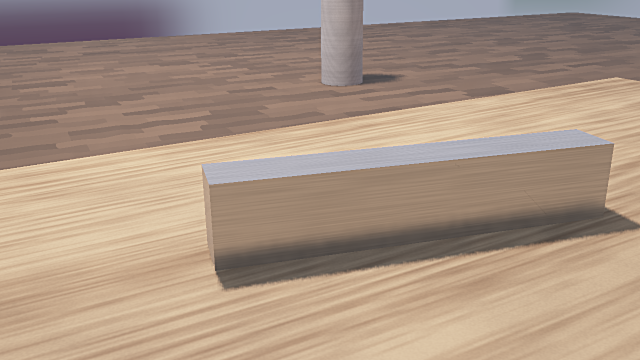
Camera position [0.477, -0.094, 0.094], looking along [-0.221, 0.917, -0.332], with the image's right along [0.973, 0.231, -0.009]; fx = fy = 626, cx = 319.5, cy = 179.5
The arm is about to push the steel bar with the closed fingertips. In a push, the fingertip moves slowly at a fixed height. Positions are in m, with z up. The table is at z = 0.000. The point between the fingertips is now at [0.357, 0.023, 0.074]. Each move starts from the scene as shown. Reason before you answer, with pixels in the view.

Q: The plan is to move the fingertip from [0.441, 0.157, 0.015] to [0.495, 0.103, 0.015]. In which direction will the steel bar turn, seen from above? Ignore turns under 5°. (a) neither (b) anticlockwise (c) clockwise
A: Center of mass: [415, 192]
Path: [374, 159] to [515, 217]
Looking along the push, its line passes 0.012 m left of the center of mass.
Pushing on the left turns it clockwise.
Answer: c

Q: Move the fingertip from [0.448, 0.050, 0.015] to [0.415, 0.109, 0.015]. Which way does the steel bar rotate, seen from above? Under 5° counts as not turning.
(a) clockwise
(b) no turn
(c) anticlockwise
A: Center of mass: [415, 192]
Path: [343, 280] to [284, 193]
Looking along the push, its line passes 0.045 m left of the center of mass.
Pushing on the left turns it clockwise.
Answer: a

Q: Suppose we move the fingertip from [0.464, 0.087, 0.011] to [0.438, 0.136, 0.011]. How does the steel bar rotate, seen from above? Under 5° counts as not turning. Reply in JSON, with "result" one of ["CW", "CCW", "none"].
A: Center of mass: [415, 192]
Path: [416, 238] to [359, 182]
Looking along the push, its line passes 0.012 m left of the center of mass.
Pushing on the left turns it clockwise.
Answer: {"result": "CW"}

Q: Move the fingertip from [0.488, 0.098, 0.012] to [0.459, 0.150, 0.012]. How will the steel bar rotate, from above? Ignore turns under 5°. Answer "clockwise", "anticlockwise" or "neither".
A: Center of mass: [415, 192]
Path: [494, 230] to [416, 172]
Looking along the push, its line passes 0.013 m right of the center of mass.
Pushing on the right turns it counterclockwise.
Answer: anticlockwise

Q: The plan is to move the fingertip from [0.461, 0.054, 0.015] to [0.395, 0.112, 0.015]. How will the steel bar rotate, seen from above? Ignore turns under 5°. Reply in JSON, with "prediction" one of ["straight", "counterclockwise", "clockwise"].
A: Center of mass: [415, 192]
Path: [393, 275] to [235, 184]
Looking along the push, its line passes 0.049 m left of the center of mass.
Pushing on the left turns it clockwise.
Answer: {"prediction": "clockwise"}
